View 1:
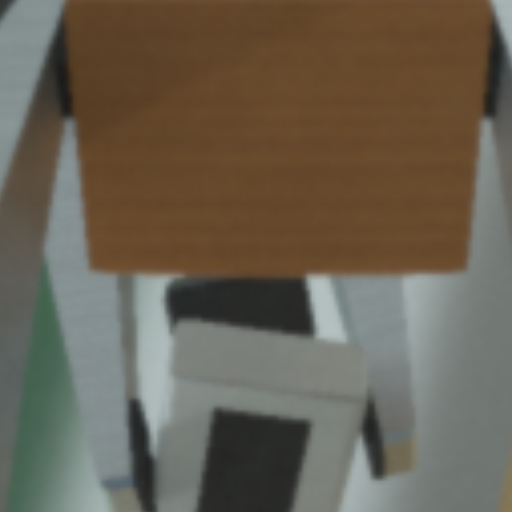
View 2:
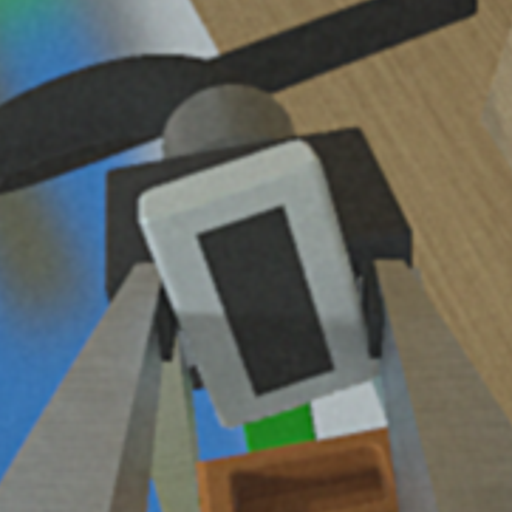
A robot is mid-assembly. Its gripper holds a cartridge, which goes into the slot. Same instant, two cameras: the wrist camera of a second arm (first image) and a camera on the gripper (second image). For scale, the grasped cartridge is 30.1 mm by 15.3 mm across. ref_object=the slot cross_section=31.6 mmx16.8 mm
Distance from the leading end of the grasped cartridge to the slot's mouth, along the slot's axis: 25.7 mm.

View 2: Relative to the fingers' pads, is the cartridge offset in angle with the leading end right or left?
right
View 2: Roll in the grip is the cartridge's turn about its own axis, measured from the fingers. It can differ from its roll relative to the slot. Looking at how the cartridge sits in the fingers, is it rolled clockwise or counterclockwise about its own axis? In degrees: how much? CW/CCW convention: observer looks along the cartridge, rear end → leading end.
9° counterclockwise
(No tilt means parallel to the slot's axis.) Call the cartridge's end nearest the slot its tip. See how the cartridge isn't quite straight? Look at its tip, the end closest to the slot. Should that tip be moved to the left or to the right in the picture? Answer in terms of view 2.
Left
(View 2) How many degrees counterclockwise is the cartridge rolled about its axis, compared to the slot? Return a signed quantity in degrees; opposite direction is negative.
2
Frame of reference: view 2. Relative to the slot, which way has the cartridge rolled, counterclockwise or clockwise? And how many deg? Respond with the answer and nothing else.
2° counterclockwise
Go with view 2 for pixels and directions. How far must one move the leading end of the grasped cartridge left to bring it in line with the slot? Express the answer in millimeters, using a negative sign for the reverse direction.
-0.1
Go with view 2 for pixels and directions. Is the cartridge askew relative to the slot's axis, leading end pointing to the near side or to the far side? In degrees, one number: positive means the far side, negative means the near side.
-5
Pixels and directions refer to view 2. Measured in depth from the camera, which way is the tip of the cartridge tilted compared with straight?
Toward the camera
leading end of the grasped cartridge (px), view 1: [270, 357]
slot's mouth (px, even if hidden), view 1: [270, 220]
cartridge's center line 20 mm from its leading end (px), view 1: [251, 455]
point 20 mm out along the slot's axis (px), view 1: [270, 329]
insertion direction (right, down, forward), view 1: [0.00, -0.91, -0.41]
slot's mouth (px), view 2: [310, 482]
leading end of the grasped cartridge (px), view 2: [295, 384]
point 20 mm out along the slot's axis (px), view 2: [299, 408]
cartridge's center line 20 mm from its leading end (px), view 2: [264, 292]
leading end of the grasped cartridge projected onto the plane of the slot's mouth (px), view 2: [309, 483]
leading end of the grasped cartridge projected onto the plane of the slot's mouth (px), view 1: [269, 220]
